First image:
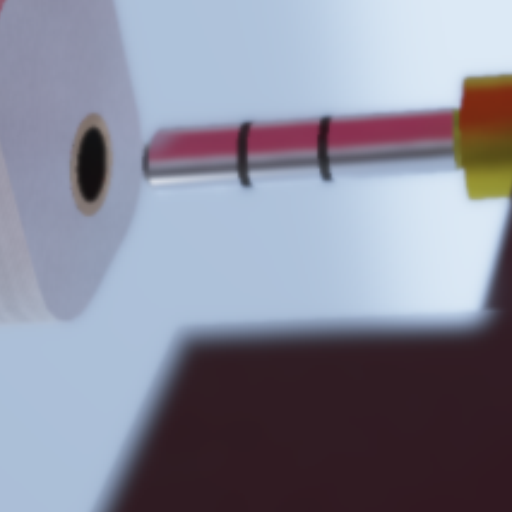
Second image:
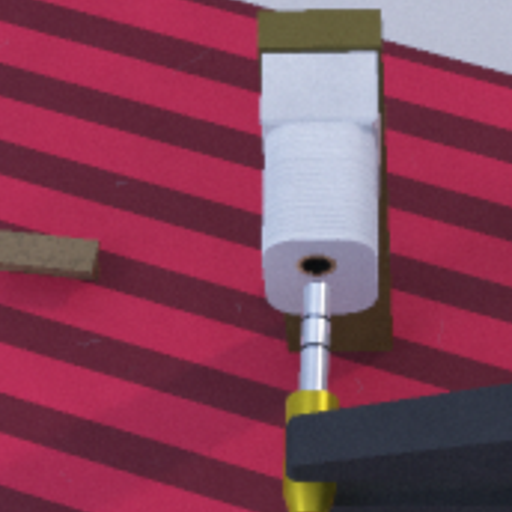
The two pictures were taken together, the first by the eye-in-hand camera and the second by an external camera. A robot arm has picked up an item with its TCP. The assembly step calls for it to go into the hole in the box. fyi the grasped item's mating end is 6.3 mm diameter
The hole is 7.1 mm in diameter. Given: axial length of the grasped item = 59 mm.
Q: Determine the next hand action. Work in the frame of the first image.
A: It's lined up and straight, so guide it straight in.
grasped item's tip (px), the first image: [150, 161]
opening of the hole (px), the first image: [91, 164]
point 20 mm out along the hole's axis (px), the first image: [301, 151]
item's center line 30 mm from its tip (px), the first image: [466, 138]
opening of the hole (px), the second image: [316, 265]
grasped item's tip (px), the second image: [317, 286]
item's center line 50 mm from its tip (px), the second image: [309, 483]
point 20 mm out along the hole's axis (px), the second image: [315, 340]
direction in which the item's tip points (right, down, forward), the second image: [0.00, -0.81, 0.59]
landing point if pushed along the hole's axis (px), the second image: [317, 265]
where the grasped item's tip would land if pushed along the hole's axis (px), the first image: [90, 165]
